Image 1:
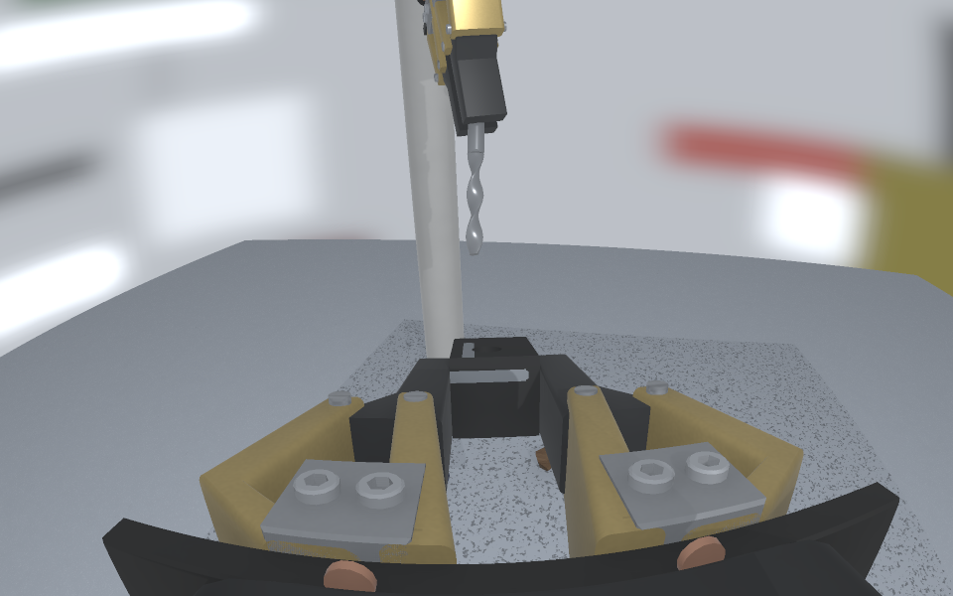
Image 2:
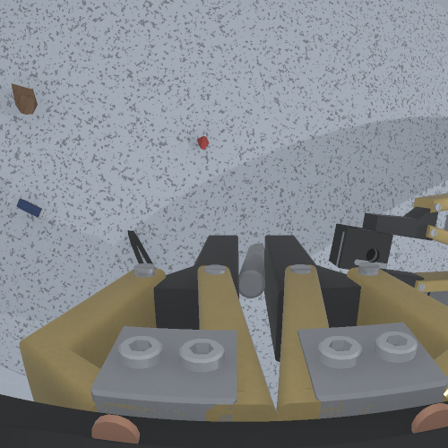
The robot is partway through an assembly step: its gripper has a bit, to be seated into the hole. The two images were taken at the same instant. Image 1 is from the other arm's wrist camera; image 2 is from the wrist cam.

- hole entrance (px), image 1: [486, 349]
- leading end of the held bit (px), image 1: [474, 254]
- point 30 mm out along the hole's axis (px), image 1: [484, 236]
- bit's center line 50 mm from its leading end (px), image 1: [475, 141]
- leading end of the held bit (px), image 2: [256, 249]
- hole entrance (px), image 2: [372, 255]
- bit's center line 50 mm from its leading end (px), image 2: [253, 266]
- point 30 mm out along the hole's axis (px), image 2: [395, 266]
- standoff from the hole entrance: 26 mm
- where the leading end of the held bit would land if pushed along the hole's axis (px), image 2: [252, 240]
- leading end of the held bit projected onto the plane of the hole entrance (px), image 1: [475, 317]

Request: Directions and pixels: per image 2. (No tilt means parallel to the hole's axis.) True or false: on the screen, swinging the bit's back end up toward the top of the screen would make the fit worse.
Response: True

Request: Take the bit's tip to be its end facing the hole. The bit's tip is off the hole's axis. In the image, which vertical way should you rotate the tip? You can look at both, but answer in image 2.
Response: Up

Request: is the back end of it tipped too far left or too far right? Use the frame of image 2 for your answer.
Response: left

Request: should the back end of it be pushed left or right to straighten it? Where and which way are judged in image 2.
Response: right

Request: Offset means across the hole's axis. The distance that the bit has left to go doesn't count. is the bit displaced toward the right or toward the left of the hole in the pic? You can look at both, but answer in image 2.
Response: toward the left

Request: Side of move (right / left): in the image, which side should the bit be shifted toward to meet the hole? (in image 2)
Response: Right

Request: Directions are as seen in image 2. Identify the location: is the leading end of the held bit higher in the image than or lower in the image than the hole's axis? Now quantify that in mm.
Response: higher, 10 mm

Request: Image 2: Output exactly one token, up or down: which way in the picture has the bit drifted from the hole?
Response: up

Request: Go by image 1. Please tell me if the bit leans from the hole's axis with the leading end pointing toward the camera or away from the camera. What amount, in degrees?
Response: toward, 7°

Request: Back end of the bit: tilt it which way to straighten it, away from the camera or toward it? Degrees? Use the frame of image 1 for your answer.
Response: Toward the camera, 7°

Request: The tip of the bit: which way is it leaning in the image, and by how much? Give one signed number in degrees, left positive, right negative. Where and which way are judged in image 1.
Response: 2°

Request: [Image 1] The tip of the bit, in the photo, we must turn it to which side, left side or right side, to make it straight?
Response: right

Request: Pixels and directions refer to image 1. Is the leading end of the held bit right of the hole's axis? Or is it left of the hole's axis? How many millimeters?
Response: left, 3 mm

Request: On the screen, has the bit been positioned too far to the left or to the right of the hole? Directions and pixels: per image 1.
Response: It has been positioned too far to the left.
